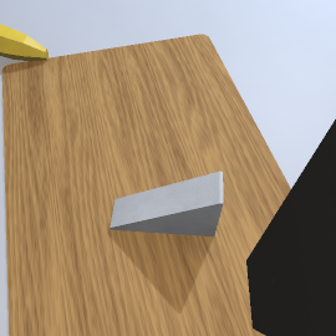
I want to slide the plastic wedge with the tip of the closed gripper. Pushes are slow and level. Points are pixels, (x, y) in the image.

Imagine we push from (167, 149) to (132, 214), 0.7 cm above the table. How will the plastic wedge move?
It slides, and turns counterclockwise by about 30° (seen from above).
